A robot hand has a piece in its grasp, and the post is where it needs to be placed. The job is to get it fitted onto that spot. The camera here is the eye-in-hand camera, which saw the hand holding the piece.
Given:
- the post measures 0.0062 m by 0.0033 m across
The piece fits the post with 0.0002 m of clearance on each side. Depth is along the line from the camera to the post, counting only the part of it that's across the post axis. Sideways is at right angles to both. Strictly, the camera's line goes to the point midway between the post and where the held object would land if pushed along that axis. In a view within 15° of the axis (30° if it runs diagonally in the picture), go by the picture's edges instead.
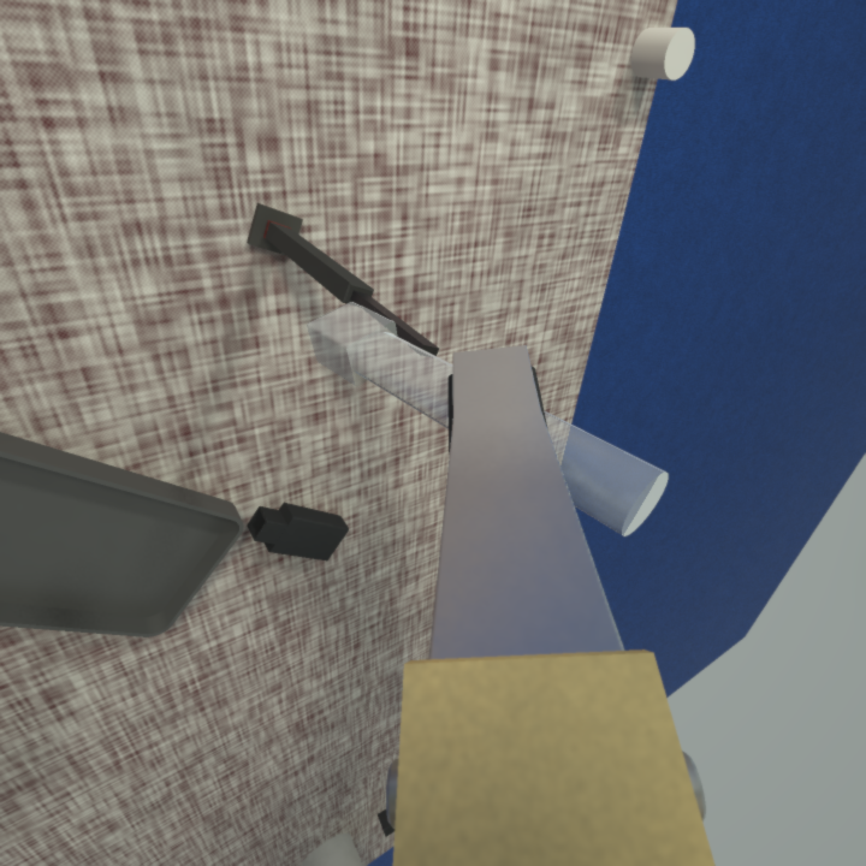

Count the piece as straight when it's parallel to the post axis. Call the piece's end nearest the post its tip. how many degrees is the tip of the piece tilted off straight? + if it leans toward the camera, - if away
+6°

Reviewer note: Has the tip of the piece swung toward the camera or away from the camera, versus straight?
The tip has swung 6° toward the camera.

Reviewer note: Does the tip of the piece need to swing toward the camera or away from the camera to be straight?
The tip needs to swing 6° away from the camera.

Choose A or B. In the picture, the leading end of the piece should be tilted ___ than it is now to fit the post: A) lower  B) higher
B

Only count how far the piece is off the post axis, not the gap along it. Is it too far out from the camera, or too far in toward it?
Too far in toward the camera, 30.5 mm.

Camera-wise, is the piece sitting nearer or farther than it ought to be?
nearer

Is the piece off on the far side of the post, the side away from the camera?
No

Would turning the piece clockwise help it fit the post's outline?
Yes.

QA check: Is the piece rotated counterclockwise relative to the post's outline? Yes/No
Yes
